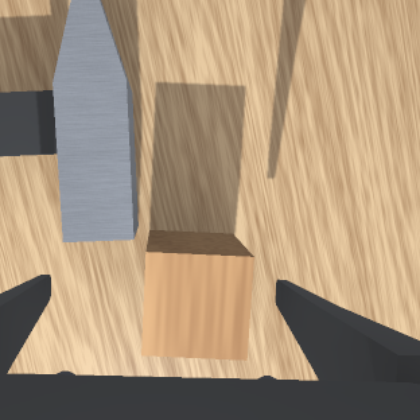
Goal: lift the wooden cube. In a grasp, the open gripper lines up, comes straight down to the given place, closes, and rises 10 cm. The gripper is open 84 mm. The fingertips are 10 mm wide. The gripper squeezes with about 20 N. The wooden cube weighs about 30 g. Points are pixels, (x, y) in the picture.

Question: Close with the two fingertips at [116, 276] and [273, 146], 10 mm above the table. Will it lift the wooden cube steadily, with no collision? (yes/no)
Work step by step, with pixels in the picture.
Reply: Way in: clear.
The fingers overlap it by 27 mm from their tips.
They meet a corner or a slope.
That's too steep for friction to hold.
Answer: no
